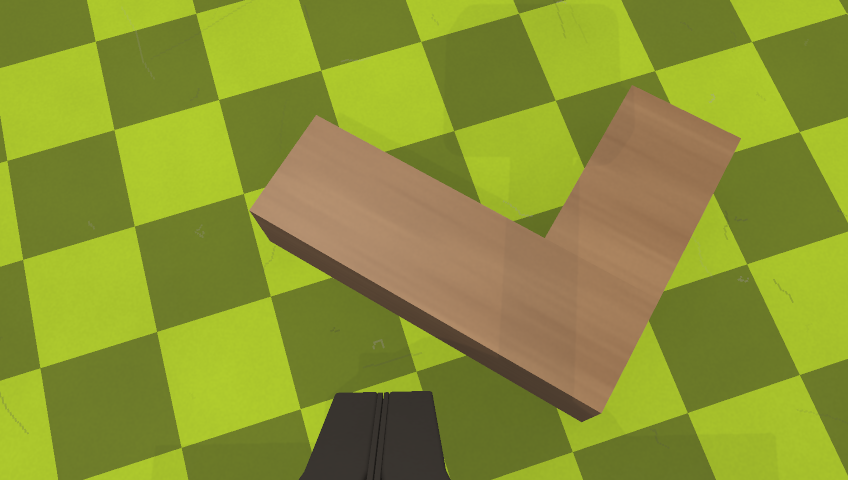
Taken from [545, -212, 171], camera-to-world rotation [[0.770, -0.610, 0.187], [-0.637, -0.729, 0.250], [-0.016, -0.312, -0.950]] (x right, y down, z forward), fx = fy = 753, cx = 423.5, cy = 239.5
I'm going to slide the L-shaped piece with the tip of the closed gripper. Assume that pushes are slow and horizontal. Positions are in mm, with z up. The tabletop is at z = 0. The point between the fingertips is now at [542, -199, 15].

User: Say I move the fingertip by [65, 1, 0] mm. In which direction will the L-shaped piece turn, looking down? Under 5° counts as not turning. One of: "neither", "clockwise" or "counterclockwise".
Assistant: counterclockwise

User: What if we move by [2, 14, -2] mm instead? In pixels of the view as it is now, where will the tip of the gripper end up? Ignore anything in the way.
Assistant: [353, 385]
